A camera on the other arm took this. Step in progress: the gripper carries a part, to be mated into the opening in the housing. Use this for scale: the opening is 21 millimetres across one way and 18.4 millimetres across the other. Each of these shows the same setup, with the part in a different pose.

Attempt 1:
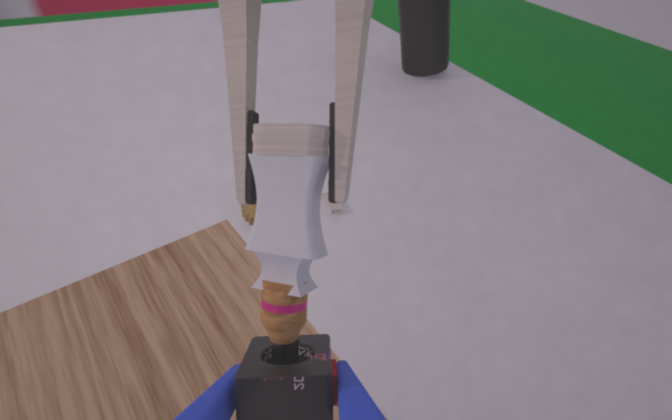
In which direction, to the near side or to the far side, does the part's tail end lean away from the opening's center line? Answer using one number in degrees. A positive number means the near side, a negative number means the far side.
4
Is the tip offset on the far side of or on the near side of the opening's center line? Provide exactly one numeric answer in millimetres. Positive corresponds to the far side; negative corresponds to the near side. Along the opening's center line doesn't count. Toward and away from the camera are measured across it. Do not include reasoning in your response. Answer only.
1.4
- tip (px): [283, 338]
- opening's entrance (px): [287, 352]
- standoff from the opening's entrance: 4.7 mm

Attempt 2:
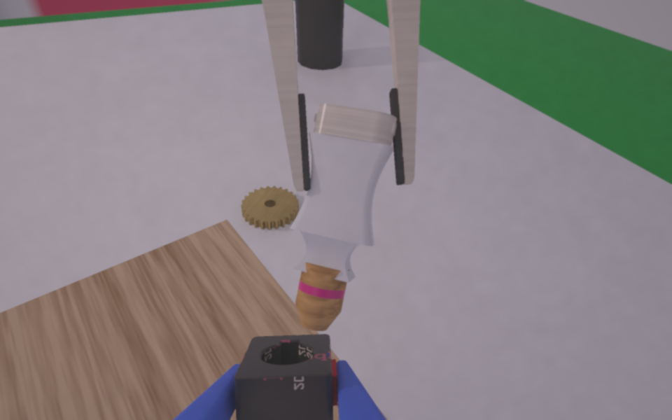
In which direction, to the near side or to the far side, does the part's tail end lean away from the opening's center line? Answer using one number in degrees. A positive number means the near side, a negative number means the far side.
0
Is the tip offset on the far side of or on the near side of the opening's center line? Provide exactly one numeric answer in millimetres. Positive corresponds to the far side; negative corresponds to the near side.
-3.7
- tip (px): [314, 326]
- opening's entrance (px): [287, 352]
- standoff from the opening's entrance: 10.3 mm

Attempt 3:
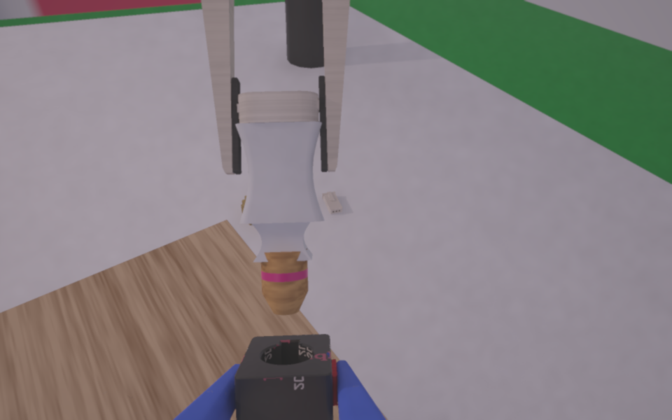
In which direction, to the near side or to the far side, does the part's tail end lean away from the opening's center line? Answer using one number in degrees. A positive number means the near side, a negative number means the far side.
0
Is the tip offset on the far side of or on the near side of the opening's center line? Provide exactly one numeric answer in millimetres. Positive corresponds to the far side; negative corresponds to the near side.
0.0
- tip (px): [286, 311]
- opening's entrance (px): [287, 352]
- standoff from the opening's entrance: 15.0 mm

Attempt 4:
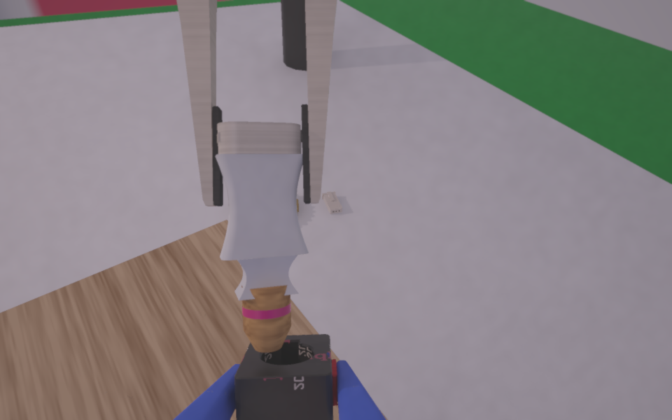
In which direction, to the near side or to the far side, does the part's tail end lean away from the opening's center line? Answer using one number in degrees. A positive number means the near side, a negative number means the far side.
0
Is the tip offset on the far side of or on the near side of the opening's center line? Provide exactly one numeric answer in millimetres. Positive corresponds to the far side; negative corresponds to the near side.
-4.5
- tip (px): [268, 347]
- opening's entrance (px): [287, 352]
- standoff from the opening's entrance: 4.4 mm
